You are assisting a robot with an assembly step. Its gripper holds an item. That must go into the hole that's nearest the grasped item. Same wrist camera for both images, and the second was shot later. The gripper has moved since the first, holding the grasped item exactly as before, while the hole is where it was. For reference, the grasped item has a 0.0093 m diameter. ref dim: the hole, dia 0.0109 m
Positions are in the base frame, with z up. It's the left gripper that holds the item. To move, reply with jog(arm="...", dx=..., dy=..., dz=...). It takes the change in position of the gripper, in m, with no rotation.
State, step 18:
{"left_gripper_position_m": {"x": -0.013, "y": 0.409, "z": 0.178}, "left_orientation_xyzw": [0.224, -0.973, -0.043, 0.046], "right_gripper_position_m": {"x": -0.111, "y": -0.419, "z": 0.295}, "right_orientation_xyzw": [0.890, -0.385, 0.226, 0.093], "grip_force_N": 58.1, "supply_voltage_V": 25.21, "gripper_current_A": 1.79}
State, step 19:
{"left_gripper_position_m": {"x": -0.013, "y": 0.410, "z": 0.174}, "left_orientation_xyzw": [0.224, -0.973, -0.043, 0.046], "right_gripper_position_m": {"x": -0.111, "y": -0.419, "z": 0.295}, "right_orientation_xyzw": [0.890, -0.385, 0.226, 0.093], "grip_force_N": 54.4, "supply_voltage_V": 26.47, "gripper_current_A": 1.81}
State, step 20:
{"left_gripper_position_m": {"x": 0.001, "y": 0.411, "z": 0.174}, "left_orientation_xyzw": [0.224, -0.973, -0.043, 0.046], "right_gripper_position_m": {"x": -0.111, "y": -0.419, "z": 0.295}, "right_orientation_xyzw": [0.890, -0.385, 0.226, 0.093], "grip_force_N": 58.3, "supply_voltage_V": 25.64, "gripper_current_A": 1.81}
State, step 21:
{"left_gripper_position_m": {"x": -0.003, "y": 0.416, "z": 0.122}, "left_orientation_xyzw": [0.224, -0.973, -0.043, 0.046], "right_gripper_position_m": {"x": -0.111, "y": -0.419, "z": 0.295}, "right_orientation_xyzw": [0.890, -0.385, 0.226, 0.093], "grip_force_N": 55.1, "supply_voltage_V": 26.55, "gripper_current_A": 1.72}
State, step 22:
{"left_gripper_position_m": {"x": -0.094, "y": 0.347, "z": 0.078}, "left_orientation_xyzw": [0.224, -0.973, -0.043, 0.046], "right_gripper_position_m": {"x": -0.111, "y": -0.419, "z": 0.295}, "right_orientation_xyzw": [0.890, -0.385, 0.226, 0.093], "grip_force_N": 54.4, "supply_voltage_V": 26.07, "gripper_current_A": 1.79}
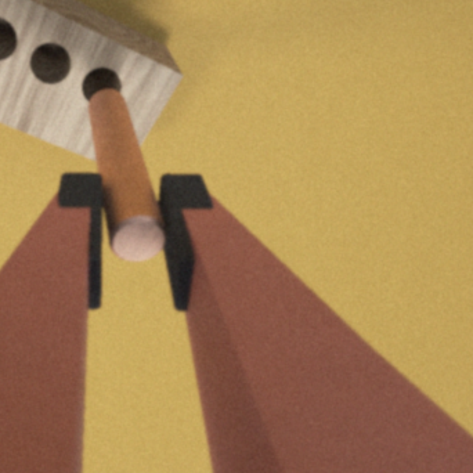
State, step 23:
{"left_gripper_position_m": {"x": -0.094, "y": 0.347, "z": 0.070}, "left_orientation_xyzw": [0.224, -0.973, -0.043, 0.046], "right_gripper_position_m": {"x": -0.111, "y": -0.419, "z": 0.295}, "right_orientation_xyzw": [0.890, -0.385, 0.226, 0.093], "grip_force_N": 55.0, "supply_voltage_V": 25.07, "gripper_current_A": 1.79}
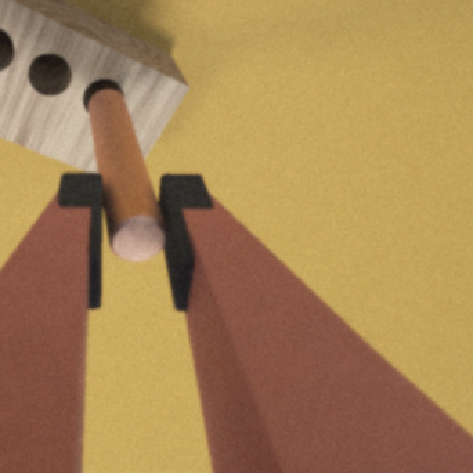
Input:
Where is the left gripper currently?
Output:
{"x": -0.094, "y": 0.347, "z": 0.070}
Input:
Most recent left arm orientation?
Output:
[0.224, -0.973, -0.043, 0.046]
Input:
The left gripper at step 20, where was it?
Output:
{"x": 0.001, "y": 0.411, "z": 0.174}
